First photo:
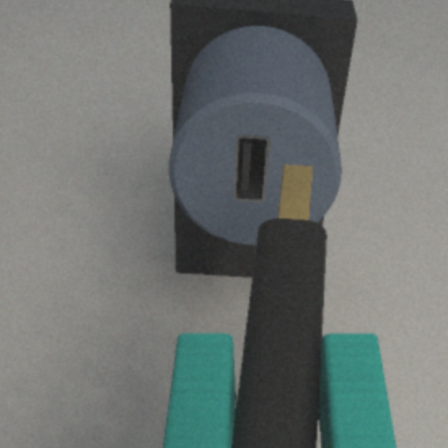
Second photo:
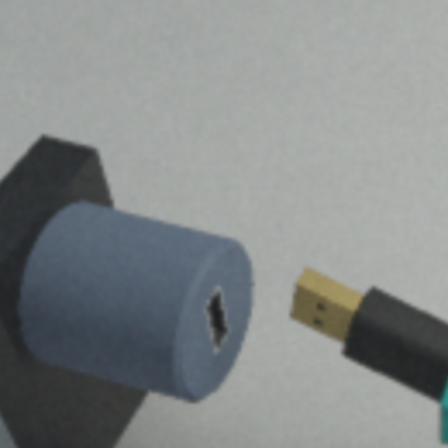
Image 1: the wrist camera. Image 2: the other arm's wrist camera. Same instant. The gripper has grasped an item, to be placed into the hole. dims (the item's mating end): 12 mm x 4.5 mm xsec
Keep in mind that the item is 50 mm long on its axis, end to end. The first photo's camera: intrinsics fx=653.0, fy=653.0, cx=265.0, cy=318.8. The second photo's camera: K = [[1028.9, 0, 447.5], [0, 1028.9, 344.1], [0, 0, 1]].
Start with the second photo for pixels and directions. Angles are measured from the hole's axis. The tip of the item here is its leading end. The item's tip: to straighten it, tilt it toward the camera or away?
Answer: Away, by 8°.
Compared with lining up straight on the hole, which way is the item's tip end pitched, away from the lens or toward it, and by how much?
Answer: Toward the lens, 8°
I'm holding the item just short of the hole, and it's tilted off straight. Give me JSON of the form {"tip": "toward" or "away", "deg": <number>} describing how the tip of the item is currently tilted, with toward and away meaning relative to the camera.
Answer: {"tip": "toward", "deg": 8}
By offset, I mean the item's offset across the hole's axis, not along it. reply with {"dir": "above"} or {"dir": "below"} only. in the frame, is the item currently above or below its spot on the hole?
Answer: {"dir": "above"}
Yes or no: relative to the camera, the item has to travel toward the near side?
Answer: Yes
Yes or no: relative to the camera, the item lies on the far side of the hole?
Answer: Yes
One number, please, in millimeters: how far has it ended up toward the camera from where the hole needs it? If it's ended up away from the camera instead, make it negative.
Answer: -1.0 mm
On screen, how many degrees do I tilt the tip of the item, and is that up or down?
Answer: 11°, down
